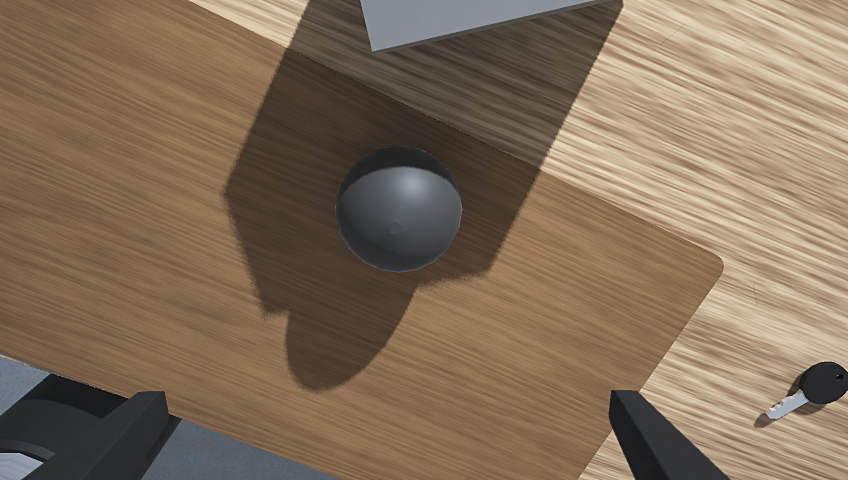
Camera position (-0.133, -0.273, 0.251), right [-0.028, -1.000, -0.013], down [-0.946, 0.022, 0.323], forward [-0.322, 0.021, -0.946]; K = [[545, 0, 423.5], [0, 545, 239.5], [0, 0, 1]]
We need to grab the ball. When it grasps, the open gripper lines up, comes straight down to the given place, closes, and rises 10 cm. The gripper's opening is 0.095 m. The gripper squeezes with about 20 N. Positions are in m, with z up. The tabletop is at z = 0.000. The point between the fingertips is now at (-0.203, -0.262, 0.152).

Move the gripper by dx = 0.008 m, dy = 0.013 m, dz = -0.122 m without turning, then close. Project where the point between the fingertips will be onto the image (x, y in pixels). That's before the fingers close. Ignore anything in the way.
(377, 212)

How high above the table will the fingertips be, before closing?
0.030 m

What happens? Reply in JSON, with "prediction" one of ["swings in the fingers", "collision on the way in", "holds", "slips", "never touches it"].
{"prediction": "holds"}
